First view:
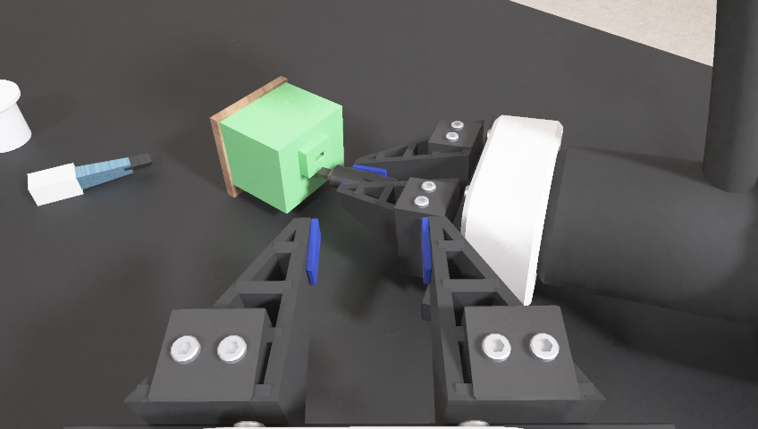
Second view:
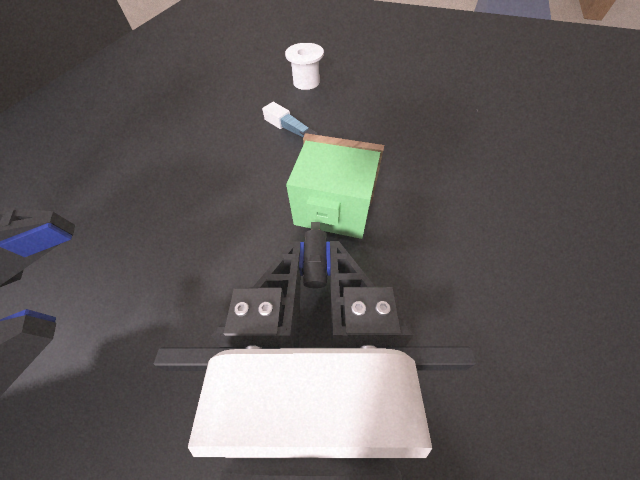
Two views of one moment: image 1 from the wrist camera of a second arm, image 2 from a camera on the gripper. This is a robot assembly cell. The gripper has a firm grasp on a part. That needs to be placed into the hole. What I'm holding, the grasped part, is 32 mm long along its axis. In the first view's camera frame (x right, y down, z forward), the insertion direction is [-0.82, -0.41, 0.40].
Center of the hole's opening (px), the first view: (319, 157)
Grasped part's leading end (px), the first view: (319, 171)
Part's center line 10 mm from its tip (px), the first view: (342, 177)
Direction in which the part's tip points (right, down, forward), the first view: [-0.94, -0.25, 0.25]
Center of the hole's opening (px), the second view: (322, 215)
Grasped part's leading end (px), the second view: (315, 223)
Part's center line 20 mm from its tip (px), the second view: (315, 259)
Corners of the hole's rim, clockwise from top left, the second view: (317, 212), (327, 214), (327, 217), (317, 215)
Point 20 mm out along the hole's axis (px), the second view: (310, 250)
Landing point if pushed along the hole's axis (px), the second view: (316, 219)
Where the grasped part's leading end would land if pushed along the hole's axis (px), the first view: (316, 169)
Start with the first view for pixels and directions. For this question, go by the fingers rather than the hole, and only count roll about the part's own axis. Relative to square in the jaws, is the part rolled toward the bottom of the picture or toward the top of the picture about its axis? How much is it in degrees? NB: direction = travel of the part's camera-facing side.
Unclear from this view: somewhere between 6.0° up and 23.0° down. A closer look or another angle would help.
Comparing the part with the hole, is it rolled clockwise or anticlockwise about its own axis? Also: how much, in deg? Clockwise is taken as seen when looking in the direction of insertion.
Can't tell exactly from this view: probably between 14.0° clockwise and 15.0° anticlockwise. A closer look or another angle would help.
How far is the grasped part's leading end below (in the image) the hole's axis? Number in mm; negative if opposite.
+5
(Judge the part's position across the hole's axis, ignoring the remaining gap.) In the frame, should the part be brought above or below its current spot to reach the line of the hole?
Above
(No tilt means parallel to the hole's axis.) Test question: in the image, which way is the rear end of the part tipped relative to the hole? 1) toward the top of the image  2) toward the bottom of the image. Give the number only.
1
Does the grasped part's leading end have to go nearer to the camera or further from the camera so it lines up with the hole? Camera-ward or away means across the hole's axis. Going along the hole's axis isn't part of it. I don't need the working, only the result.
Nearer
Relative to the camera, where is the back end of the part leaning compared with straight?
Away from the camera
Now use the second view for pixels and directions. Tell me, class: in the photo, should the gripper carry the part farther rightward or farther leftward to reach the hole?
It should carry it farther rightward.
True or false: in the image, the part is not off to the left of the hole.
False
